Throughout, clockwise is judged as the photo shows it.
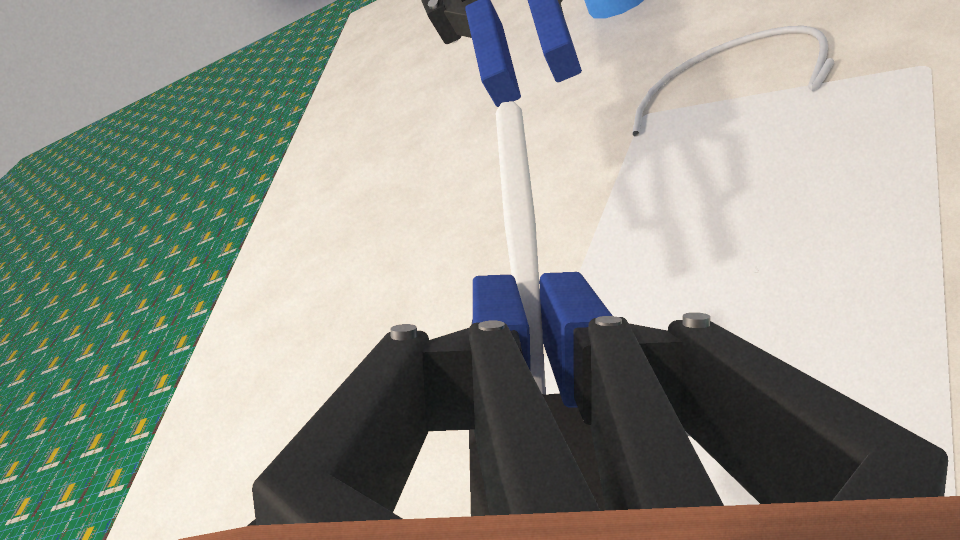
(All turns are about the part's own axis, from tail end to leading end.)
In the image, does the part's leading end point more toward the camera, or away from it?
away

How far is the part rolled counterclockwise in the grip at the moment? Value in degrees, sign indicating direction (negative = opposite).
5.8
